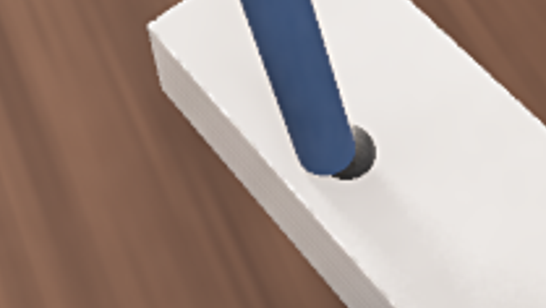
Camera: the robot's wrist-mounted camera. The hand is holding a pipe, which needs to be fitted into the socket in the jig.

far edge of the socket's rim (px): [345, 123]
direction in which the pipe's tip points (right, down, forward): [0.25, 0.72, 0.65]

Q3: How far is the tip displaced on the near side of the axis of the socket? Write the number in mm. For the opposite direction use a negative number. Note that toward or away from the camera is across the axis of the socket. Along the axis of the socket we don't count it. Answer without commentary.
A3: 1.3

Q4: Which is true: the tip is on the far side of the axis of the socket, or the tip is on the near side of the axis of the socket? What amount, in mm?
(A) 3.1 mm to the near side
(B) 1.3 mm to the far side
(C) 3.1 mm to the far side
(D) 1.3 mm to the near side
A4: D

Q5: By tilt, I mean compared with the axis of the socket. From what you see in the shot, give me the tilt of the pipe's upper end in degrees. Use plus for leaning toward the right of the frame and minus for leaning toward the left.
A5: -10°

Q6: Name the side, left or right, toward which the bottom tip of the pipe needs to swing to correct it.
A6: left
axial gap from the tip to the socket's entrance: 3.1 mm

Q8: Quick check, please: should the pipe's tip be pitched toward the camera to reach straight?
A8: No

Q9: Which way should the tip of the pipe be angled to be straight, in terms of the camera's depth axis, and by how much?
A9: Away from the camera, 8°
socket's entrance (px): [345, 151]
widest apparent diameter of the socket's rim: 62 px
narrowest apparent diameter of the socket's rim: 56 px
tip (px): [326, 149]
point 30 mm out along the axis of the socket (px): [346, 59]
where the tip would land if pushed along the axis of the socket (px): [326, 157]
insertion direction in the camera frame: [0.08, 0.63, 0.77]
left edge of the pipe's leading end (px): [296, 152]
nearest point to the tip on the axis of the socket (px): [345, 142]
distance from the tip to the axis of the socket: 3.4 mm
